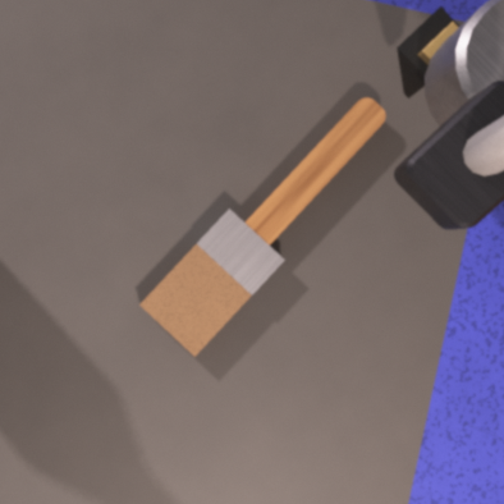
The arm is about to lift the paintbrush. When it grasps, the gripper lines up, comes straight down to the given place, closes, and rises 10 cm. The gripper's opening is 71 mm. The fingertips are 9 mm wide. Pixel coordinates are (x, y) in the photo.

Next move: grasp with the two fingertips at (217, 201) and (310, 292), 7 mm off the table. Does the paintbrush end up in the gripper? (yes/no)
yes
